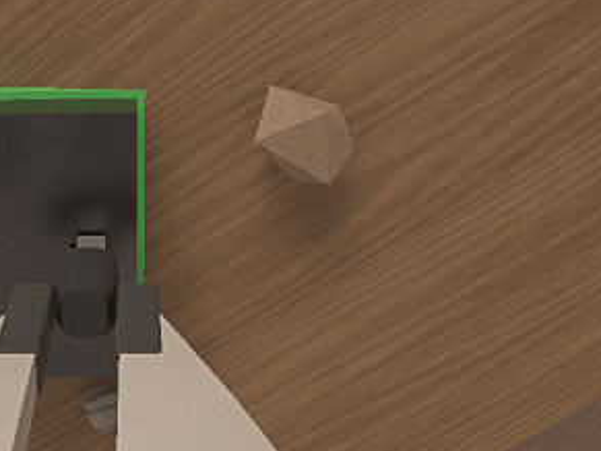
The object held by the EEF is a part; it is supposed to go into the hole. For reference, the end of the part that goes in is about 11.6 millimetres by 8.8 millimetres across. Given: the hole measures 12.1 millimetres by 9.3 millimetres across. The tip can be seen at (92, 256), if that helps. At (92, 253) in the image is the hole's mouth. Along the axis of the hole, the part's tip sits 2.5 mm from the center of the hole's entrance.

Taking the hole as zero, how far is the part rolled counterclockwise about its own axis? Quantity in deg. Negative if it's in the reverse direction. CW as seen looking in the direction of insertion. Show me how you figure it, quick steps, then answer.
Across its tip, its midline runs from (74, 256) to (109, 256)
Matched to the hole, that would run from (74, 256) to (109, 256)
So it's rolled about 0°
Answer: 0

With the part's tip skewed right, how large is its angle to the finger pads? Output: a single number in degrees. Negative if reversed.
0

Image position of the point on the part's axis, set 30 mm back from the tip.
(85, 304)

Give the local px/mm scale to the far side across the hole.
3.7

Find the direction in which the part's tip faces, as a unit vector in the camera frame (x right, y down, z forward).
[0.00, -0.42, 0.91]

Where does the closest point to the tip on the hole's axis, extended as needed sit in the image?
(91, 256)

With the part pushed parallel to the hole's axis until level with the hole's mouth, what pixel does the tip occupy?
(92, 253)

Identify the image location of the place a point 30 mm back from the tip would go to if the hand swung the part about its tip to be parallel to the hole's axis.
(86, 304)

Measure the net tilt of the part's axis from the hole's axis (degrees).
0 deg
